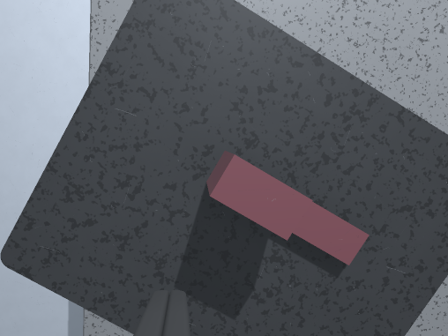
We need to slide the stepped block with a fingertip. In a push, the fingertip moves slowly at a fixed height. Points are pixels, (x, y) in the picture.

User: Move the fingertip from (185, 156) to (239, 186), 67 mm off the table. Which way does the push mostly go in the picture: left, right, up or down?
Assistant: right

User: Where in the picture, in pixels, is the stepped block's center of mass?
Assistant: (266, 197)

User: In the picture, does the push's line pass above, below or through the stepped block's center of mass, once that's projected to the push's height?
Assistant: Through it

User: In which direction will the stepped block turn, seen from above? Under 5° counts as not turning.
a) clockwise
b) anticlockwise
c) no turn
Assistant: c
